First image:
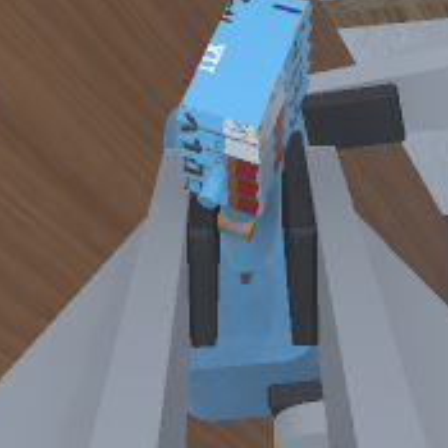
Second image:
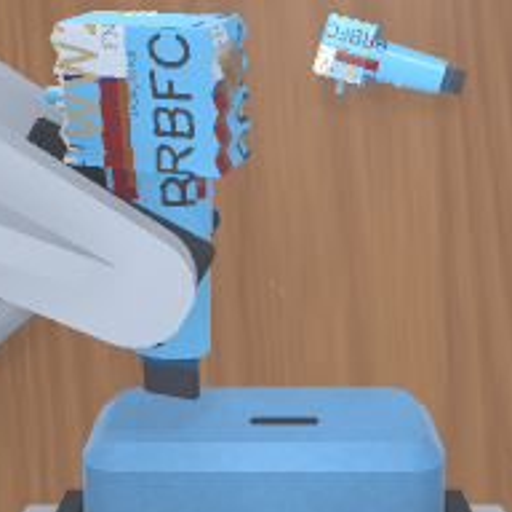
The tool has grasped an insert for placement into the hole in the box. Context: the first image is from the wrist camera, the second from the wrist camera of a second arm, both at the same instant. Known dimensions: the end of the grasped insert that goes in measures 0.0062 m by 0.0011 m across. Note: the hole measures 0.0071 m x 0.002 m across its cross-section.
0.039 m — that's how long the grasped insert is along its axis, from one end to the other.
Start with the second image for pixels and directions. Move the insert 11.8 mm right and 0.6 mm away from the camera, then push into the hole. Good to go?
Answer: Not yet. Swing the insert's tail end 8.6° away from the camera, pivoting on its tip. Twist it 20.8° counterclockwise, as seen from its tail end. Then make that move, and push it straight in.
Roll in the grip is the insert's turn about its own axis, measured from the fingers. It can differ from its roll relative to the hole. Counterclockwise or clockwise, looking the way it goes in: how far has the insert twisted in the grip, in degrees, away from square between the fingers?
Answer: clockwise, 20.5 degrees
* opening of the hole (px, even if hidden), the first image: (246, 188)
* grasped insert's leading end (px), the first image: (252, 260)
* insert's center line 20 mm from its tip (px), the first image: (250, 164)
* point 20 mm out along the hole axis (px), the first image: (218, 92)
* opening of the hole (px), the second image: (284, 420)
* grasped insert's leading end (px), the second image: (172, 393)
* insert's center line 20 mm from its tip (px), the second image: (160, 213)
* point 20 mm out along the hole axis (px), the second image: (285, 236)
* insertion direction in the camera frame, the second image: [0.00, 0.98, 0.19]
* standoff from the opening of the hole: 3.4 mm
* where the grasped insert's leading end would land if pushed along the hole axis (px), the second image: (172, 424)
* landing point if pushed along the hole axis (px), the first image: (257, 275)
